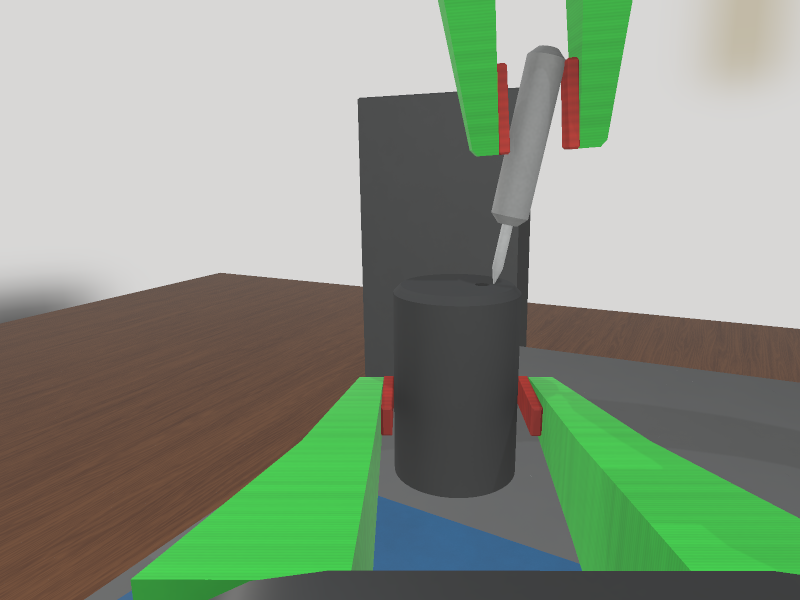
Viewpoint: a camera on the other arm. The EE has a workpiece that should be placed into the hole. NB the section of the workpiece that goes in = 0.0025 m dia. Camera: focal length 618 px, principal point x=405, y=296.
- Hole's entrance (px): x=482, y=284
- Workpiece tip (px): x=493, y=283
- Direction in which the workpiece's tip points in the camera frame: [-0.20, 0.96, 0.20]
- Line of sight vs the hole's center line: 78.6 degrees

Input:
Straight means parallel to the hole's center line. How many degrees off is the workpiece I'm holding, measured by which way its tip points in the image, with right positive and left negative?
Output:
-11.3°

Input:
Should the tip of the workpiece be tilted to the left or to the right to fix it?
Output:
The tip should be tilted to the right.
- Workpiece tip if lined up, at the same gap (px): x=482, y=283

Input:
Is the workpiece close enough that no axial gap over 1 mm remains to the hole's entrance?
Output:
Yes
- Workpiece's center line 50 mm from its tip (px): x=544, y=64
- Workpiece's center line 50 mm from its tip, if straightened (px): x=500, y=58

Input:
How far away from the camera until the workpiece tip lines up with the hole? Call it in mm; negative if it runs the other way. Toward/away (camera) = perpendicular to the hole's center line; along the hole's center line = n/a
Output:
0

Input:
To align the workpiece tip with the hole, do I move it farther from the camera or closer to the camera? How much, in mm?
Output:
0 mm
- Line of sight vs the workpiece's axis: 81.6 degrees
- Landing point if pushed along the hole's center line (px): x=493, y=284

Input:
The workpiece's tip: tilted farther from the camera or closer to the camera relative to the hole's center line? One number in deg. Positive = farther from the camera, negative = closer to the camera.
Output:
-2.7

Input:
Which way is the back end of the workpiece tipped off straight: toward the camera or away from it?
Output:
The back end is tipped away from the camera.
